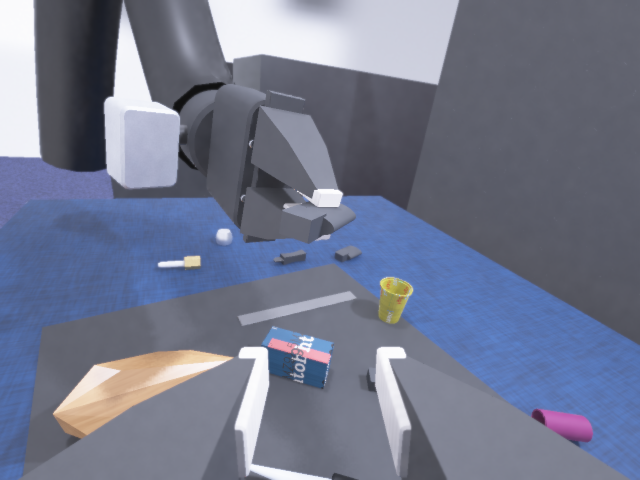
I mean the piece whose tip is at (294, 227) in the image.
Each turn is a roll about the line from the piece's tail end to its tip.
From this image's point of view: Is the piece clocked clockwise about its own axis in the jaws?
no
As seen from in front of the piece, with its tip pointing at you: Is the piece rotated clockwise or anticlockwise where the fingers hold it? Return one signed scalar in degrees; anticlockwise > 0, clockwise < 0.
5
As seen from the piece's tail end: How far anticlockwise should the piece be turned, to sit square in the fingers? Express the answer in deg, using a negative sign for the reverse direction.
5
